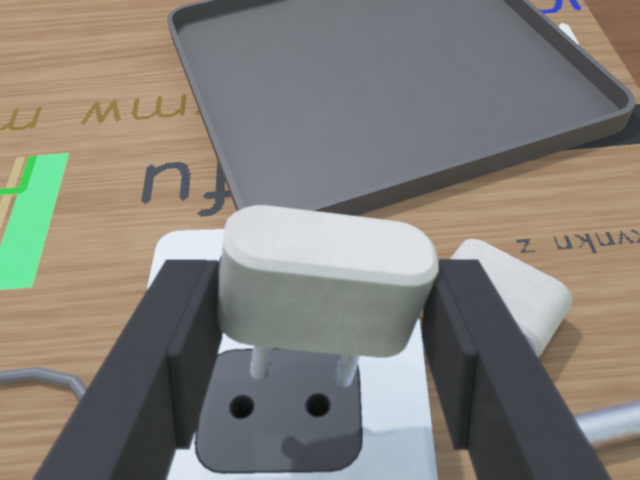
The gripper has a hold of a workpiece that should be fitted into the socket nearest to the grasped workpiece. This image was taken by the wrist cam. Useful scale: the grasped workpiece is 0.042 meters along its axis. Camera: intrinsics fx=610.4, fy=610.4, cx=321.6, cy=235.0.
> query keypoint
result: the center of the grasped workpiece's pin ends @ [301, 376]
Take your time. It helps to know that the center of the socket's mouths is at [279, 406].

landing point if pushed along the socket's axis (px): [306, 405]
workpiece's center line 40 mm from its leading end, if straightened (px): [283, 275]
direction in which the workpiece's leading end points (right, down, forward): [-0.16, 0.74, 0.65]
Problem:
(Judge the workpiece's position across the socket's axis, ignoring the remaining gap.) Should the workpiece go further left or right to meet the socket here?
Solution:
left
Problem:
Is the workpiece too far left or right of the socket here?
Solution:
right
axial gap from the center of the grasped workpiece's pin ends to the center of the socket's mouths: 16 mm
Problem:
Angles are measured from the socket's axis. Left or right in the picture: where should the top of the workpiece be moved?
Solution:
Left
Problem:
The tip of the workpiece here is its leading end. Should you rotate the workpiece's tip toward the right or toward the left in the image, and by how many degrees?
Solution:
Toward the right, 14.2°
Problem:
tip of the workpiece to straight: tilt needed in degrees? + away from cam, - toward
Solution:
+7.1°
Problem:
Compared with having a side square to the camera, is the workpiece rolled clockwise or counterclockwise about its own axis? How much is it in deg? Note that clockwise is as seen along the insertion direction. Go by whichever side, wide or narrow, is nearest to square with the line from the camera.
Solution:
counterclockwise, 10.3 degrees
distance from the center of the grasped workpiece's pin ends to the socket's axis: 7 mm
